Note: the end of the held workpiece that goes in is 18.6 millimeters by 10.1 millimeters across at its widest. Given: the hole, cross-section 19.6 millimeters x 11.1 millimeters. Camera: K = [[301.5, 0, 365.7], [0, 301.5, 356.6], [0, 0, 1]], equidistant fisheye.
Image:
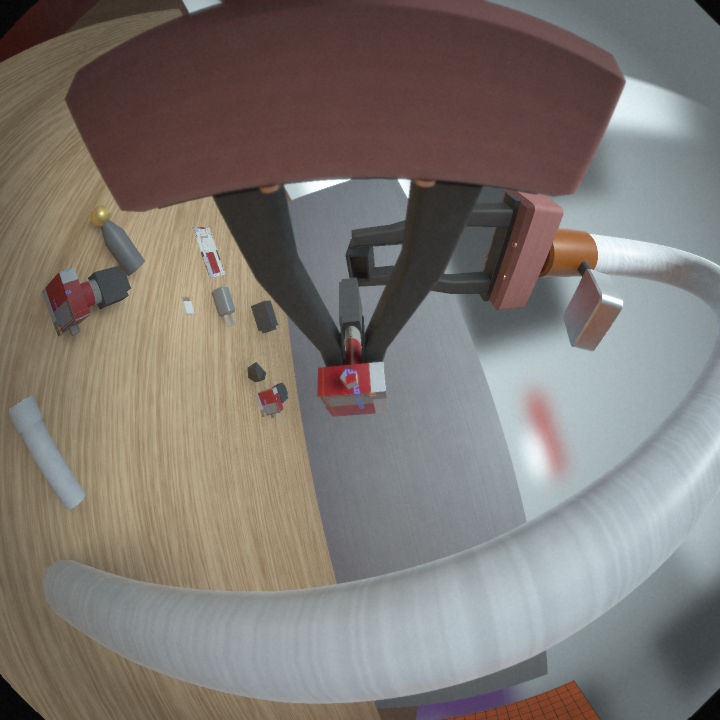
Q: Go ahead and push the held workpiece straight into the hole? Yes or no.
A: No. Swing the held workpiece's back end 14 deg left and 7 deg toward the camera, pivoting on its leading end. Shift the held workpiece 2 mm right. Then push it straight in.
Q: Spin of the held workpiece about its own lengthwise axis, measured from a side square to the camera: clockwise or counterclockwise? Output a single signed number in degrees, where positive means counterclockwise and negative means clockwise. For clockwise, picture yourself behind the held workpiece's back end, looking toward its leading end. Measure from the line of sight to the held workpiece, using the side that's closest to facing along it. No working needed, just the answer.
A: 6
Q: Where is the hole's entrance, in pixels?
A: [358, 268]
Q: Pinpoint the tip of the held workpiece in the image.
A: [350, 286]
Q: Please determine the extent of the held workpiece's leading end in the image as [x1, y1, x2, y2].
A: [341, 277, 359, 295]
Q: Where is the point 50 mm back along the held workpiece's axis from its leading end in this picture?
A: [353, 351]
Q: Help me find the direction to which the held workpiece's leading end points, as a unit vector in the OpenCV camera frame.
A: [-0.06, -0.89, 0.44]
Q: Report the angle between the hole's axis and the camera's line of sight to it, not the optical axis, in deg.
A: 38 deg
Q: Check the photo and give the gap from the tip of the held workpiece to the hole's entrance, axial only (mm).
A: 21 mm
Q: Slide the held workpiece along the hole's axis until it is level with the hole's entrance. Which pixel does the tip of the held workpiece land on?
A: [356, 268]
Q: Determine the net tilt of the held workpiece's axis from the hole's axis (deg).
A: 15 deg
